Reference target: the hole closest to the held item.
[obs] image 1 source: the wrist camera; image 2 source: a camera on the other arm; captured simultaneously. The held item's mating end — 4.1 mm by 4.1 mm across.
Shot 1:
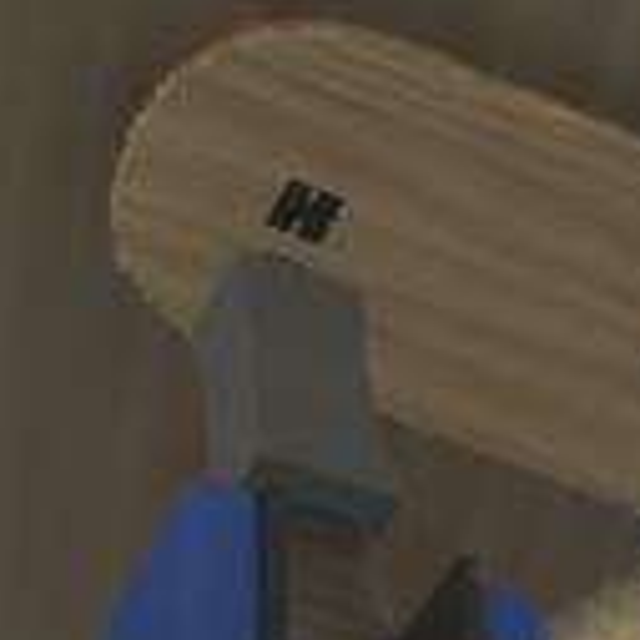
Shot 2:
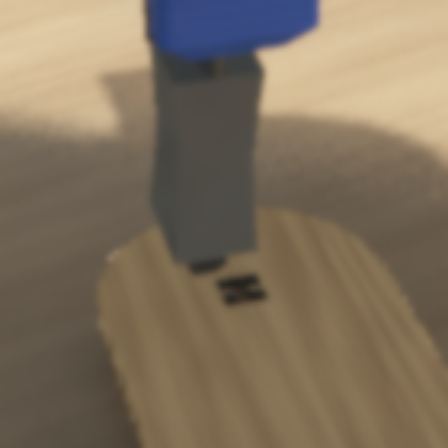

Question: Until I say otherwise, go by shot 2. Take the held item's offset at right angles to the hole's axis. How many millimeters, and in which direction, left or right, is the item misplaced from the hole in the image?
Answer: 4.1 mm, left
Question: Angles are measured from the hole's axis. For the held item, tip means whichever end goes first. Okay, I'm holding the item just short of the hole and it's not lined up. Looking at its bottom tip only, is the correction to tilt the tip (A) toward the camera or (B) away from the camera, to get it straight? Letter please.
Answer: A
